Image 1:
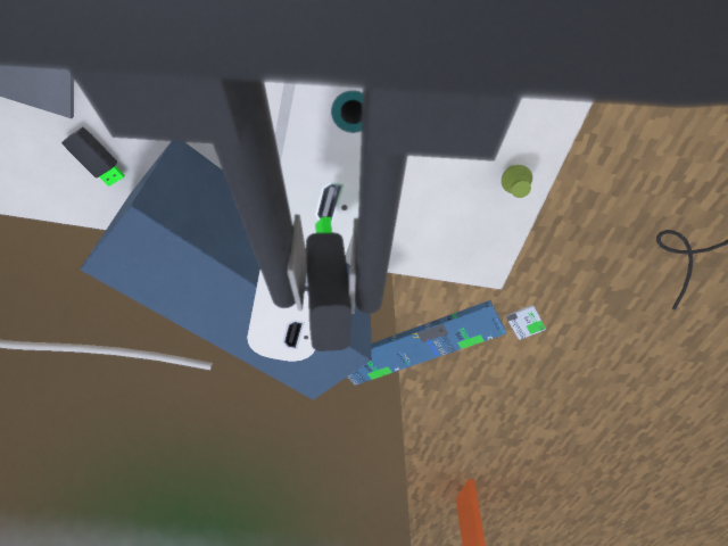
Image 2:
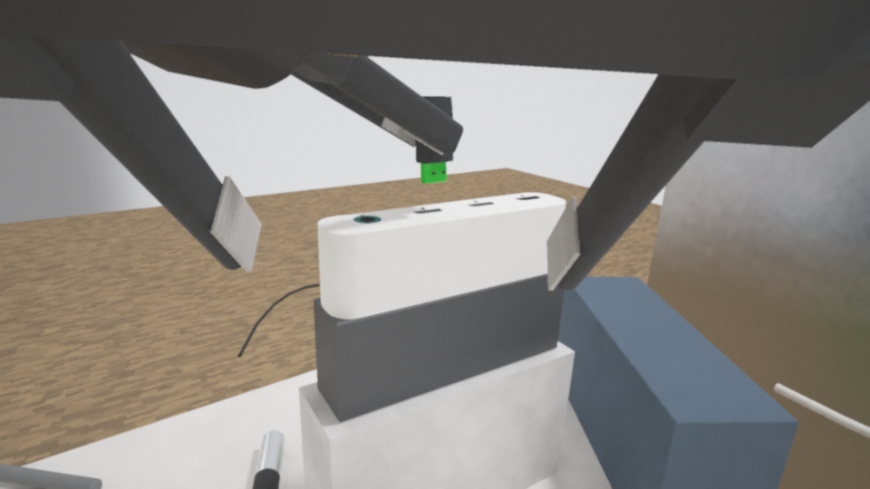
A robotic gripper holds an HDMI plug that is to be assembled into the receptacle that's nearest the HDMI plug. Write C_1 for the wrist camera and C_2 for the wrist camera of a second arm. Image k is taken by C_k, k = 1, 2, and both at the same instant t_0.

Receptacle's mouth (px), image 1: [328, 203]
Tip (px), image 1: [323, 236]
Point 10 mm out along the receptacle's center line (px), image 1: [326, 221]
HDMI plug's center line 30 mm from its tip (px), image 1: [329, 307]
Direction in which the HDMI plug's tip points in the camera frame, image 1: [-0.11, -0.66, 0.75]
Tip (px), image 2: [435, 181]
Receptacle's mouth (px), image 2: [428, 211]
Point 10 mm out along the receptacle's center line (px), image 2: [429, 190]
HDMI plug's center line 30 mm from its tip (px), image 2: [433, 114]
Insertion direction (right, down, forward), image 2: [-0.04, 0.95, 0.32]
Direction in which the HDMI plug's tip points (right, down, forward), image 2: [0.02, 0.97, 0.23]
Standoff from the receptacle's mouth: 14 mm
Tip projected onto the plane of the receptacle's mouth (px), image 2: [434, 210]
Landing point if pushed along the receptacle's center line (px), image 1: [325, 211]
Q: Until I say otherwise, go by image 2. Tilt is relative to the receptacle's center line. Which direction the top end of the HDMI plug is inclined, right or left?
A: It is inclined to the left.
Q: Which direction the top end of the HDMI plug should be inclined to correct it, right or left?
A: It should be inclined to the right.
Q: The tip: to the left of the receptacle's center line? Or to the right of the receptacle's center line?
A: Right
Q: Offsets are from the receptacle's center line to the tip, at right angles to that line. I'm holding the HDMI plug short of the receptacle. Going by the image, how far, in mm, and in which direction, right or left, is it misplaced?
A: 3 mm, right
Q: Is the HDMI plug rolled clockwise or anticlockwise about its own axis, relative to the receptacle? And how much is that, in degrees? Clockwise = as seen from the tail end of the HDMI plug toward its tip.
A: Anticlockwise, 13 degrees
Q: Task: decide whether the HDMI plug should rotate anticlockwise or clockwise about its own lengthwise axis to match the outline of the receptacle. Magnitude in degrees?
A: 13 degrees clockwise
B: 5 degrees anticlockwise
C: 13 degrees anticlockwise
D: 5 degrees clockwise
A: A
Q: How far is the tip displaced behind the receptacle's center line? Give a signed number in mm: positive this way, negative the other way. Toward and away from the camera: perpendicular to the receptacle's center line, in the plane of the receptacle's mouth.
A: +1
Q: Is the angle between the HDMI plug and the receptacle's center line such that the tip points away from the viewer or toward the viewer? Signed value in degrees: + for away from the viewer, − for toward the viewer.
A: -6
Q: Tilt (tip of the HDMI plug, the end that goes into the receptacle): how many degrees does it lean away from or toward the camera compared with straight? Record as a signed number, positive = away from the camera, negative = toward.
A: -6°
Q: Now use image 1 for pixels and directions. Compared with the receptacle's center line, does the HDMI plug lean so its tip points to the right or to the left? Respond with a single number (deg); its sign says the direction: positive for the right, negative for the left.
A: -6
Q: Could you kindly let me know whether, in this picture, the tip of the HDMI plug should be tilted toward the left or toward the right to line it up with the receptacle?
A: The tip should be tilted toward the right.
